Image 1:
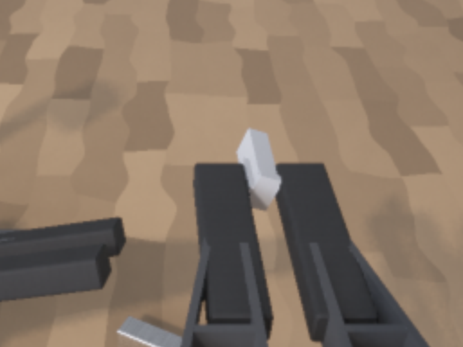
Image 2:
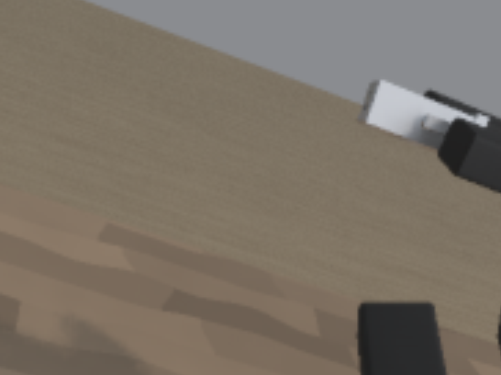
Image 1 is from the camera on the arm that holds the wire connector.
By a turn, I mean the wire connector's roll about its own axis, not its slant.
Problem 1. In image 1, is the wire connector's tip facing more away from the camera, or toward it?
Away
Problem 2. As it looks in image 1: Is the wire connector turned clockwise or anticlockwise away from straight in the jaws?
Clockwise
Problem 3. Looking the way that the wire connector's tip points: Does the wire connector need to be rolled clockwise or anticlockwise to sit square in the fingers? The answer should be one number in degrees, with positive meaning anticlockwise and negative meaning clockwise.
+18.5
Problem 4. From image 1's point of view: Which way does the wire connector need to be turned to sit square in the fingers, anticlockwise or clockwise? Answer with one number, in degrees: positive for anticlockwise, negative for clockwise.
+18.5
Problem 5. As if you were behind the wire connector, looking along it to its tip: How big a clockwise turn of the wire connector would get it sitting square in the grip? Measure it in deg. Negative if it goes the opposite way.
-18.5
